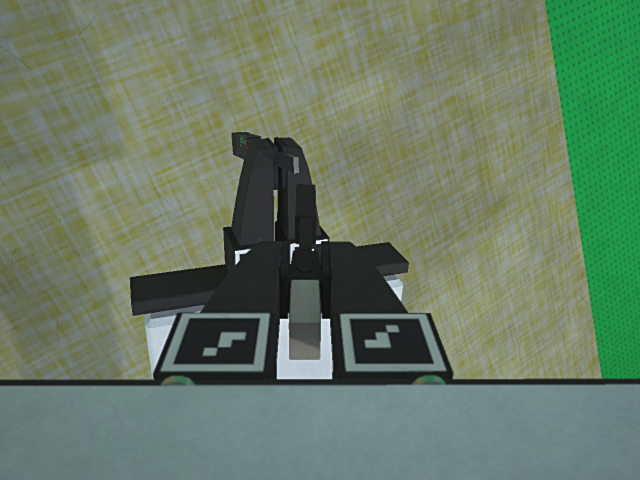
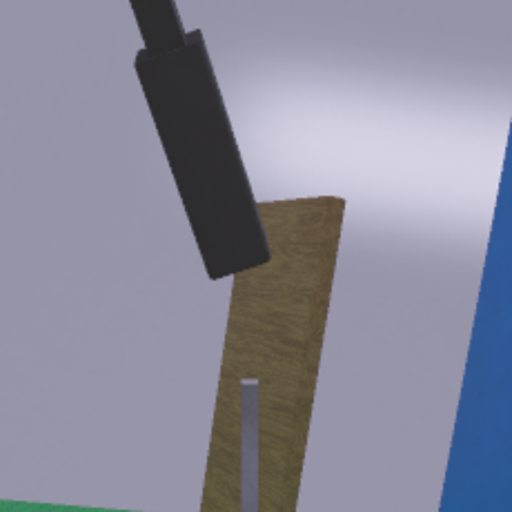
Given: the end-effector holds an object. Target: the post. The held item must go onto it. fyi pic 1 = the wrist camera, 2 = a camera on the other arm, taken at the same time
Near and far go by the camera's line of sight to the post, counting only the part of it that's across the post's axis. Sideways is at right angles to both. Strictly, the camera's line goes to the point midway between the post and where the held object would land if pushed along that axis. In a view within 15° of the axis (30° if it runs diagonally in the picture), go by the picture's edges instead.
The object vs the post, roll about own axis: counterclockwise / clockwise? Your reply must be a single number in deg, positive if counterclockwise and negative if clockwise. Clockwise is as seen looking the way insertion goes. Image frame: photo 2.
0
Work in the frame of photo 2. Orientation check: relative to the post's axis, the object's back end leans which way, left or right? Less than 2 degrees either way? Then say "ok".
Left
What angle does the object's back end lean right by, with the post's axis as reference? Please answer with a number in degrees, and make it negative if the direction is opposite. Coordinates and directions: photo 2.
-18
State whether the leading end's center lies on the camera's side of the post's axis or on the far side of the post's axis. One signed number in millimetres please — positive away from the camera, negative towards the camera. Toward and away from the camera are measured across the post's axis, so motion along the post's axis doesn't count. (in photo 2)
-8.4
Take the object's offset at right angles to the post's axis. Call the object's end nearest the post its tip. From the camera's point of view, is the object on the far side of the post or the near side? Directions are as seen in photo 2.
The near side
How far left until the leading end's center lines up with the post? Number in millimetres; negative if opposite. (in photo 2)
-1.0
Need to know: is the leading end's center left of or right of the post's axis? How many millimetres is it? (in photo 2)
Left, 1.0 mm
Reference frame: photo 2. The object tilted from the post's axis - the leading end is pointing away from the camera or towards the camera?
Away
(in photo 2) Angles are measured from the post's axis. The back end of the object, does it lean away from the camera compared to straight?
No
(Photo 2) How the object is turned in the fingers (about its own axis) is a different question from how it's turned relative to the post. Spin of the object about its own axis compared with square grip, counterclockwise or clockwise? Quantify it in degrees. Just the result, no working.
0 degrees
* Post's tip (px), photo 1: (296, 165)
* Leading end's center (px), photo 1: (305, 197)
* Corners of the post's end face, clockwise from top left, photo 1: (293, 157), (298, 157), (298, 172), (294, 173)
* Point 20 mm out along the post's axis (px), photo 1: (316, 173)
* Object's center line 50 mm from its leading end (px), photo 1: (305, 302)
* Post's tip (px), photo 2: (250, 382)
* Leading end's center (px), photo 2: (239, 257)
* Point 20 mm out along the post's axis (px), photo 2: (250, 177)
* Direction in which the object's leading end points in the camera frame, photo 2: [0.31, 0.82, 0.48]
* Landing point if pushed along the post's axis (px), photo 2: (239, 390)
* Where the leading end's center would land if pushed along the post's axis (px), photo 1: (294, 191)
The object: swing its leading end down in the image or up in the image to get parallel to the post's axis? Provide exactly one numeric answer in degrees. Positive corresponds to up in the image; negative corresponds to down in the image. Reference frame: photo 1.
-24
